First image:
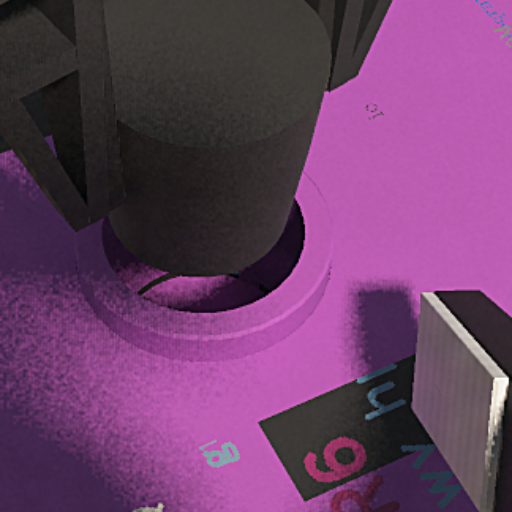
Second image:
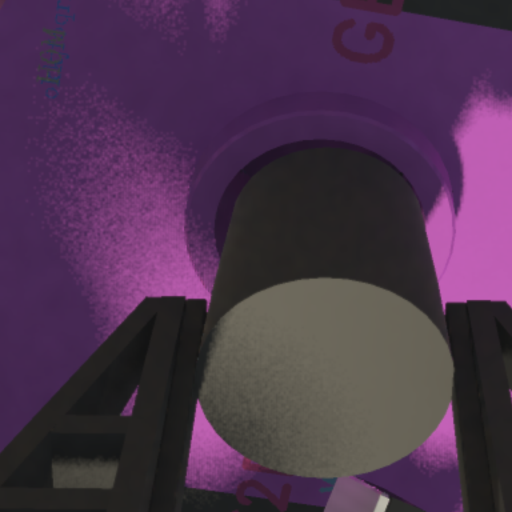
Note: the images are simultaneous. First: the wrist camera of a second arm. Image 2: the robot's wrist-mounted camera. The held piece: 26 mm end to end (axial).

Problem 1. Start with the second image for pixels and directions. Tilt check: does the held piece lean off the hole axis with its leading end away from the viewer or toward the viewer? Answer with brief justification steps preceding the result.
If it were straight, the held piece would be seen about 32° from end-on
It's seen about 36° from end-on
Its back end leans 36 - 32 = 4° away from the viewer, so its leading end points toward the viewer
Answer: toward

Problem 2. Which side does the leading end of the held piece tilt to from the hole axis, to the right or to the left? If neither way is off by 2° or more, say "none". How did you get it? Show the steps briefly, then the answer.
Leading end at [327, 228]
20 mm back along its center line: [325, 340]
If it were straight, that would be at [325, 330]
The difference has a component of 0.4 px to the right
At about 9.55 px/mm, that's 0.4 / 9.55 = 0.0 mm
Its back end leans asin(0.0 / 20) = 0° that way
Answer: none

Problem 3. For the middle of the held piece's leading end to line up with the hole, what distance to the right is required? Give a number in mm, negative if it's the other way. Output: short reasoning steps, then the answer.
Leading end at [327, 228], hole at [320, 232]
Gap along the axis ≈ 2.7 mm
Pushed straight in, it lands at [327, 216]
Its miss has a component of 6.9 px to the right
Scale that way ≈ 8.42 px/mm
Offset = 6.9 / 8.42 = 0.8 mm
Answer: -0.8
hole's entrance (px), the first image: [203, 229]
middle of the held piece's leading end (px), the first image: [197, 201]
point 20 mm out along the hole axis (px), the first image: [202, 116]
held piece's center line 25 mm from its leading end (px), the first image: [205, 59]
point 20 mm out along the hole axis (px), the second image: [317, 333]
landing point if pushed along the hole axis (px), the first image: [198, 215]

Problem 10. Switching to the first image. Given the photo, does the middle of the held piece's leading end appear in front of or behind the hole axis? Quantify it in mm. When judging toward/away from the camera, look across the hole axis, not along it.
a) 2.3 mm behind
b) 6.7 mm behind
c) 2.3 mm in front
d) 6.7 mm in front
a

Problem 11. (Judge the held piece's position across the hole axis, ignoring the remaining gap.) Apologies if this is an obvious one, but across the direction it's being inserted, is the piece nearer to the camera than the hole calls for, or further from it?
further
